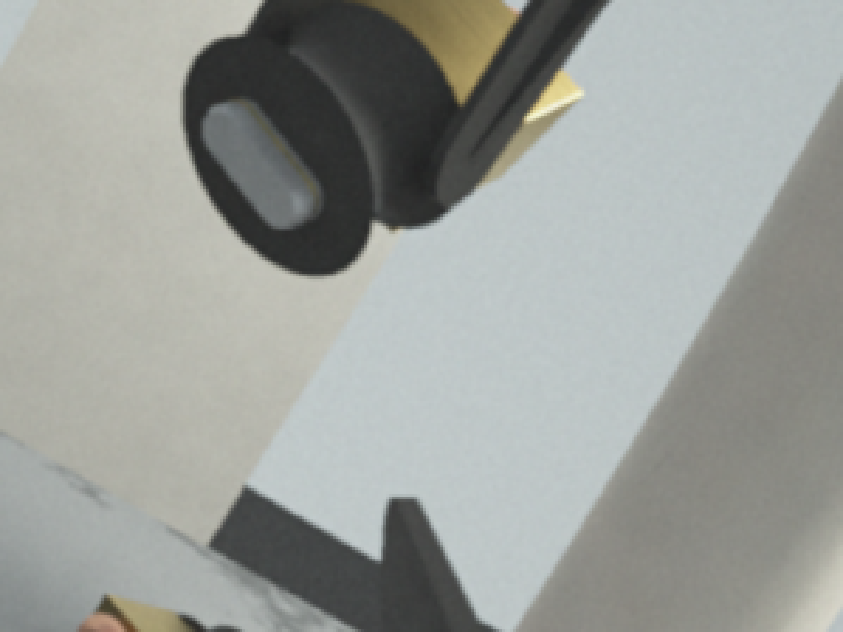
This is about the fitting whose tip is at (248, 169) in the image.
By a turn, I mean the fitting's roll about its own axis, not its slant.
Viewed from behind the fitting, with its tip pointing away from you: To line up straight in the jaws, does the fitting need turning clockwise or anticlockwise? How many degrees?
Clockwise, 23°
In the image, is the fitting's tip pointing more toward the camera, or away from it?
Toward
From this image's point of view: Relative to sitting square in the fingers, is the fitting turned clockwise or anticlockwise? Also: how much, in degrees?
Clockwise, 23°
